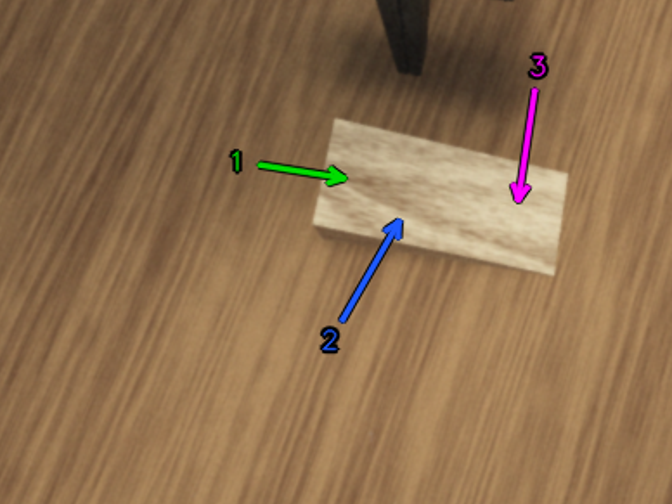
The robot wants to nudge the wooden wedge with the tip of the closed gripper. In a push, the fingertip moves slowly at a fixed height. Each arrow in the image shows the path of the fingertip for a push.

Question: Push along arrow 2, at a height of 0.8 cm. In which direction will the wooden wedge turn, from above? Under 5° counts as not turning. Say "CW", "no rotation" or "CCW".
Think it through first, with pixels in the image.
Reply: The push goes from [342, 320] to [398, 221].
In the image, it goes mostly up.
The center of mass is at [414, 196].
The push's line passes through the center of mass.
Pushing up, through the center of mass, slides it with almost no turn.
Answer: no rotation
